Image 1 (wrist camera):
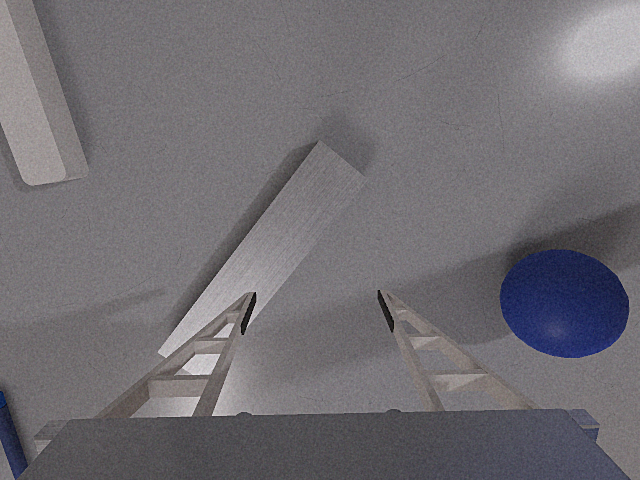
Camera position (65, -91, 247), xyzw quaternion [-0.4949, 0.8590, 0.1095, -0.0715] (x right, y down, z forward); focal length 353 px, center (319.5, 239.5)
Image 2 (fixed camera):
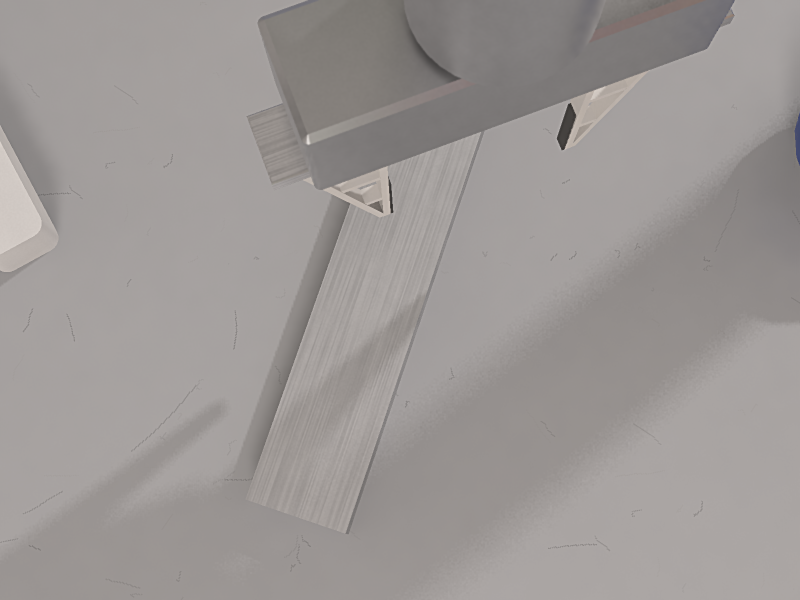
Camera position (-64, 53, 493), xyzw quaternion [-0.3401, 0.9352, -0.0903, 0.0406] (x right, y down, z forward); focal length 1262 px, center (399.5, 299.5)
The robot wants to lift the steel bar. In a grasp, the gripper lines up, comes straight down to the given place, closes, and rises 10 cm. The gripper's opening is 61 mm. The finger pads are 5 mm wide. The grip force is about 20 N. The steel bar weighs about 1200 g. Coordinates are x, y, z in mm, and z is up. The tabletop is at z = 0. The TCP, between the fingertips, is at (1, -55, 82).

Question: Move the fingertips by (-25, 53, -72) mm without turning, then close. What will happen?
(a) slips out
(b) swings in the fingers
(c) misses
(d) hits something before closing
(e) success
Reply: d

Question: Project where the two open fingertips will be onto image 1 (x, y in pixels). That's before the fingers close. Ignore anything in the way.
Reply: (230, 316) and (313, 315)

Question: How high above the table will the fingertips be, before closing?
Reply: 10 mm

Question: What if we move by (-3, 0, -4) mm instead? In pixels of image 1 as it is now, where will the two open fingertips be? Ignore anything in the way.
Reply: (261, 298) and (378, 295)

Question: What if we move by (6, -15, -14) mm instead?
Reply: (278, 263) and (392, 261)

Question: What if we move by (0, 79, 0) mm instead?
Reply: (130, 366) and (245, 364)

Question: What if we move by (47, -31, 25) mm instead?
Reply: (247, 191) and (401, 189)
